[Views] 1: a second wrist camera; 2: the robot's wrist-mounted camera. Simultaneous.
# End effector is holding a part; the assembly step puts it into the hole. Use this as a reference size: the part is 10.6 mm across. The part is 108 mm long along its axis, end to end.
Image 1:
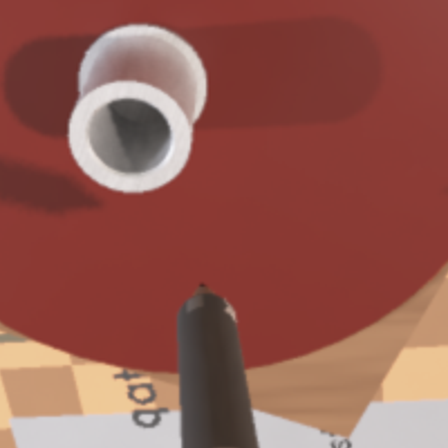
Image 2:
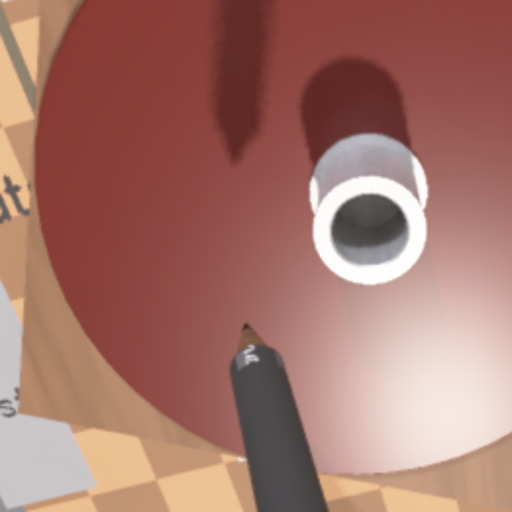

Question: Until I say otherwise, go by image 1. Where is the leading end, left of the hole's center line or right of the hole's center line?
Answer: Right
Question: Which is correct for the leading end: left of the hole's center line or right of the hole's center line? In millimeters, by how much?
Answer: Right, 18.1 mm
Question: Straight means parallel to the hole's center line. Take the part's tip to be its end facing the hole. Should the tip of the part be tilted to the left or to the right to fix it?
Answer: The tip should be tilted to the right.
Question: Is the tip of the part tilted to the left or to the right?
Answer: The tip is tilted to the left.
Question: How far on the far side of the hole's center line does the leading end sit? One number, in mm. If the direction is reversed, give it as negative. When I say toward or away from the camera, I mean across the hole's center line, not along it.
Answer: 25.5
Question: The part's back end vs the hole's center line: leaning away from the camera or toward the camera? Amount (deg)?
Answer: Toward, 13.5°
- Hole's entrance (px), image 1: (129,138)
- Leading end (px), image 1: (202,285)
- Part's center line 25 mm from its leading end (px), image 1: (208,338)
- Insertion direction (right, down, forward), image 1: [0.00, -0.49, 0.87]
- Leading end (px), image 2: (246,325)
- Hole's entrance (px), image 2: (369,231)
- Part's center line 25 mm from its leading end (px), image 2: (262,390)
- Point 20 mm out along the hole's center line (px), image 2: (370,269)
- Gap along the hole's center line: 8.7 mm
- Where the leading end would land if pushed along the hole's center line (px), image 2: (250,307)
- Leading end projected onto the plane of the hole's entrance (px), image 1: (204,261)
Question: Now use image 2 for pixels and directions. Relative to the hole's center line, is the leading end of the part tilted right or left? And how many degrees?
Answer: Left, 13.7°
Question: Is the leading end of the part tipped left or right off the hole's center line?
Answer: Left
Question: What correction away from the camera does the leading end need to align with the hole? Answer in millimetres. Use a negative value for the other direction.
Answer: -21.2
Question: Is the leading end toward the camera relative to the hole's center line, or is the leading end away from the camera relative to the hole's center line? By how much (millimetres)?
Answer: Away, 21.2 mm
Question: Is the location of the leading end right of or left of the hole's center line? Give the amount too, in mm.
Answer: Left, 23.0 mm
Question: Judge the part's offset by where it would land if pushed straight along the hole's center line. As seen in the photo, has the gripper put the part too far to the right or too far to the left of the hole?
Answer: It has put it too far to the left.
